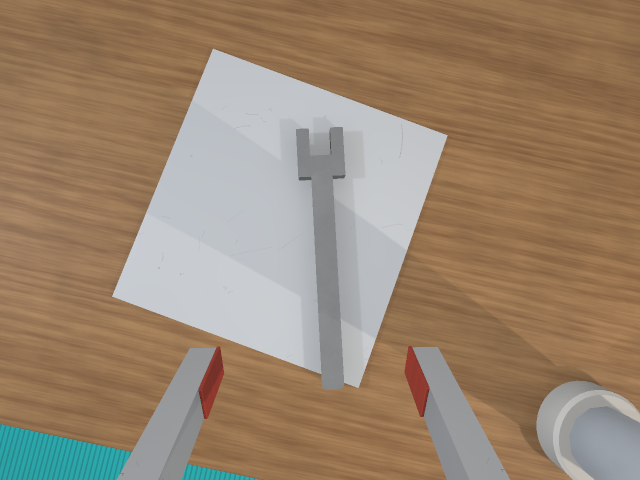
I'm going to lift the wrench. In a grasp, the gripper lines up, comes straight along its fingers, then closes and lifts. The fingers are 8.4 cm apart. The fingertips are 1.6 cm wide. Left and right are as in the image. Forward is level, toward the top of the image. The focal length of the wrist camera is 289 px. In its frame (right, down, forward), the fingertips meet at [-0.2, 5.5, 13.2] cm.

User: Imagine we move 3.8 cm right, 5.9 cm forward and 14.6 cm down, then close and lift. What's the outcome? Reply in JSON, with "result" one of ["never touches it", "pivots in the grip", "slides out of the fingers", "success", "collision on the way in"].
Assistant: {"result": "success"}

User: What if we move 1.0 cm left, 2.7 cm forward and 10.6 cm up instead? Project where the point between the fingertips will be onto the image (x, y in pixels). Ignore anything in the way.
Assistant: [212, 467]

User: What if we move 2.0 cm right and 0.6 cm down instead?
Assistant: [356, 354]
